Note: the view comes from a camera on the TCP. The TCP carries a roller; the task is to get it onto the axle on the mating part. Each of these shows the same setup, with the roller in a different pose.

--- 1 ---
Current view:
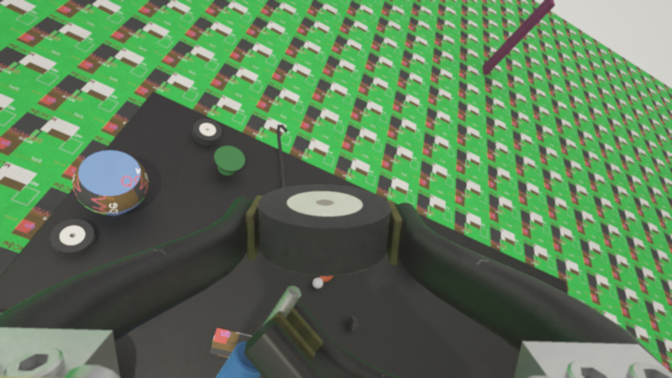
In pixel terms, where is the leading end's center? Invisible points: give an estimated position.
(323,245)
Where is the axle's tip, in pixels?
(295,289)

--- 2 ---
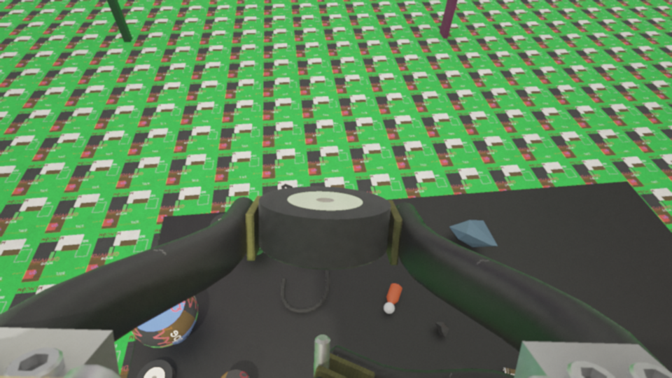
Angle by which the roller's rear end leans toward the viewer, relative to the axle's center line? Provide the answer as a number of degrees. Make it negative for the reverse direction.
0.7
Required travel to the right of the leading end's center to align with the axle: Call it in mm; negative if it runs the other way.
1
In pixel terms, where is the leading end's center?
(323,243)
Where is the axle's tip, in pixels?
(322,337)

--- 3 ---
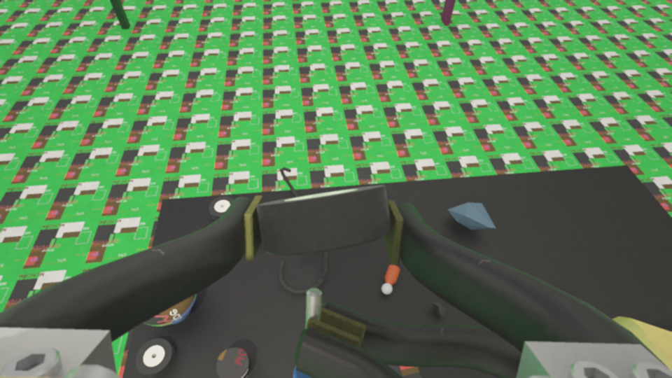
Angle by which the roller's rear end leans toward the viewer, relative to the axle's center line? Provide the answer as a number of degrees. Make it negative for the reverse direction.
-12.0
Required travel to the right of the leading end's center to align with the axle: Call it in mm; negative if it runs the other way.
-4
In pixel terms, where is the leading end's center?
(328,240)
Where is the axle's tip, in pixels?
(314,290)

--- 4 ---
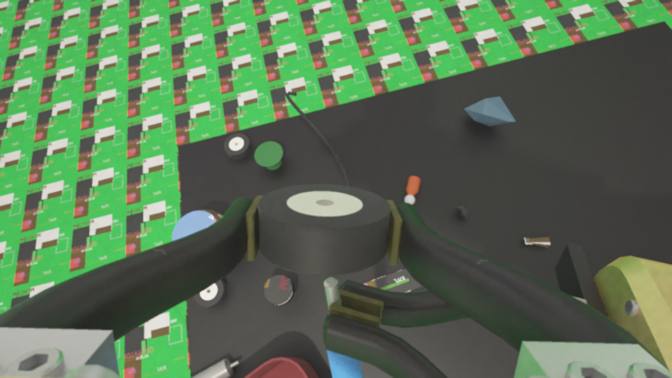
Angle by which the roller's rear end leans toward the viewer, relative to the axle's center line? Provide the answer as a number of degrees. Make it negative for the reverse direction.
-10.3
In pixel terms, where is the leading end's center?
(323,245)
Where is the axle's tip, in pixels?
(330,280)
